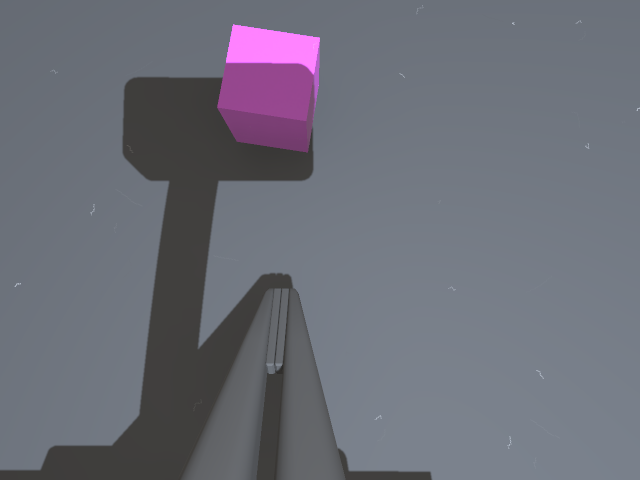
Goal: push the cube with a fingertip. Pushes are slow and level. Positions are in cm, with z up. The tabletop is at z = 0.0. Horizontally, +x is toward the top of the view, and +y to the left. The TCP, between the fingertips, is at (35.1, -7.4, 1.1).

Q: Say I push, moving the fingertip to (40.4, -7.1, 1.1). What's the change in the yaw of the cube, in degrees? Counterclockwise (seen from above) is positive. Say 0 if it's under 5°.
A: 0

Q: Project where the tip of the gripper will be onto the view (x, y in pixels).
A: (273, 126)

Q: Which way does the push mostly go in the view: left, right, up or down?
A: up
